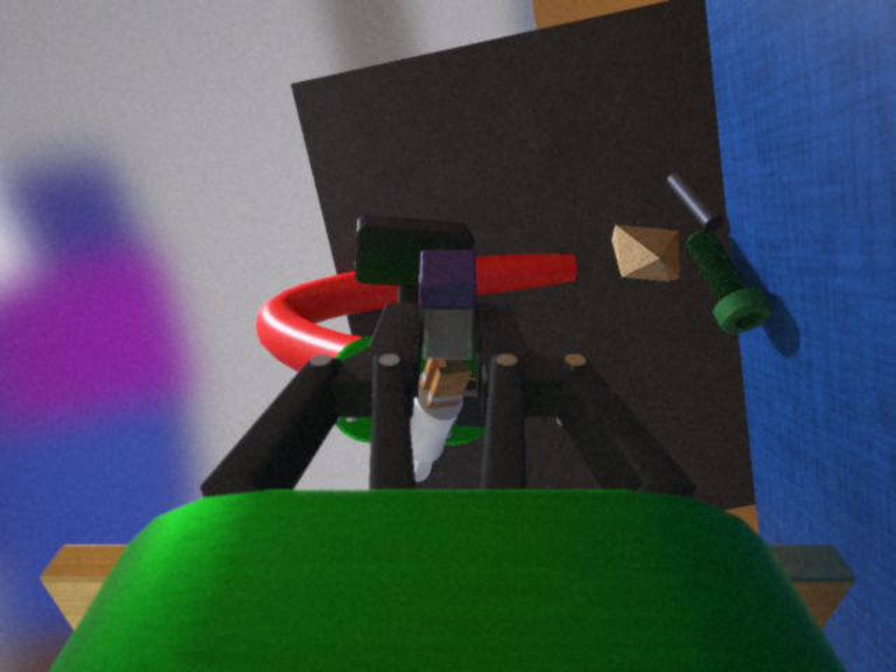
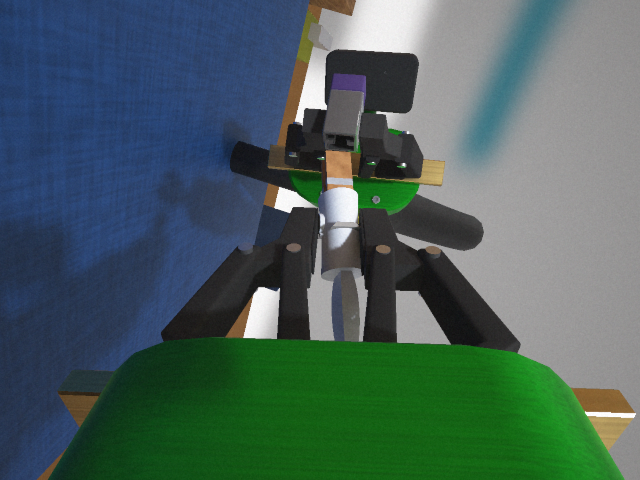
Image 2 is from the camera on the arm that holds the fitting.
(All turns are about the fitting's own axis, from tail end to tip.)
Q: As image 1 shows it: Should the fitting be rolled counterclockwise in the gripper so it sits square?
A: No

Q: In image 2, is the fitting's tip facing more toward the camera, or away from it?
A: Away

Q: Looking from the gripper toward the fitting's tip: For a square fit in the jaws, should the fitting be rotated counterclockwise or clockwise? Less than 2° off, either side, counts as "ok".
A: Counterclockwise

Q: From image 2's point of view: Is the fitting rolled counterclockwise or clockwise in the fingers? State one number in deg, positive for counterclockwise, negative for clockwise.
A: -13

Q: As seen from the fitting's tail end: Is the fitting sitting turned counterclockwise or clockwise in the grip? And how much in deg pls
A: Clockwise, 13°
